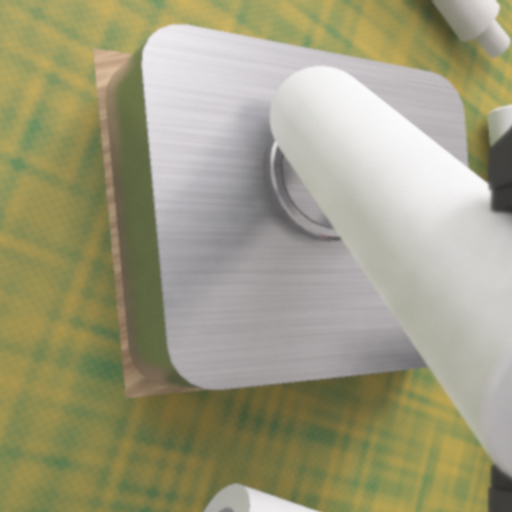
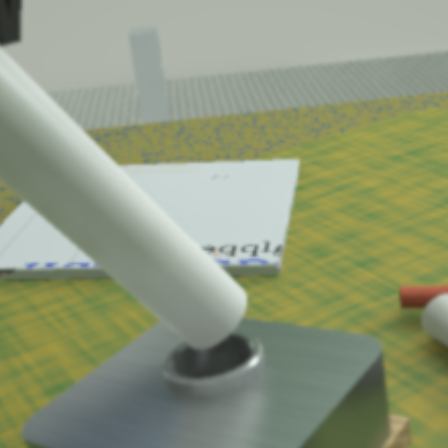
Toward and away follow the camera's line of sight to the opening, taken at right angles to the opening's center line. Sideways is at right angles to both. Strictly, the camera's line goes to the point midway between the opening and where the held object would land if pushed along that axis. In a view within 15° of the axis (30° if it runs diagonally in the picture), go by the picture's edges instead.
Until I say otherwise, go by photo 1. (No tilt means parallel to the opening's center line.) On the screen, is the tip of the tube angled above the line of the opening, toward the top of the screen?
Yes

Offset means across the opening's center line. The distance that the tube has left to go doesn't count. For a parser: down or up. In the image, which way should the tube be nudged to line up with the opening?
down

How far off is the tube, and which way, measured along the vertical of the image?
8.9 mm toward the top

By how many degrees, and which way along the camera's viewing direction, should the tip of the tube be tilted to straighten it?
25° toward the camera
